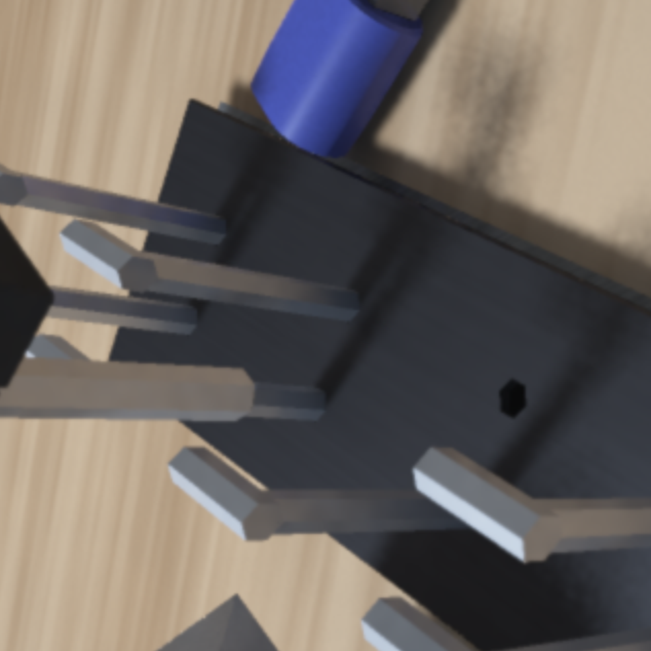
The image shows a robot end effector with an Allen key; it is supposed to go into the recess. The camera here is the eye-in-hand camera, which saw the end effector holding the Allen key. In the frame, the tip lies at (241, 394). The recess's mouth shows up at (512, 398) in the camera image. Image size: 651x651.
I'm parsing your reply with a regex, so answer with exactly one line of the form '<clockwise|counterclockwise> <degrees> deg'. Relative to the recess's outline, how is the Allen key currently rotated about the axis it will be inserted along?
clockwise 17 deg
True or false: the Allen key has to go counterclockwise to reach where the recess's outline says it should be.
True.
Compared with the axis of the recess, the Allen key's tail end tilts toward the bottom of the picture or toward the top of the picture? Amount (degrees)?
down, 2 degrees
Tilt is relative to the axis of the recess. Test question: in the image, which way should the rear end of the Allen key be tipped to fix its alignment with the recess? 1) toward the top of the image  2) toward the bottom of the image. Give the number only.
1
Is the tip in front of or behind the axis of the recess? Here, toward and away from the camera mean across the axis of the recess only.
in front
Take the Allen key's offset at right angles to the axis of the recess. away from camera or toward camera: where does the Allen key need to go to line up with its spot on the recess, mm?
away from camera, 8 mm
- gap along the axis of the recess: 38 mm
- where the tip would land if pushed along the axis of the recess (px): (558, 420)
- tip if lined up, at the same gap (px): (193, 367)
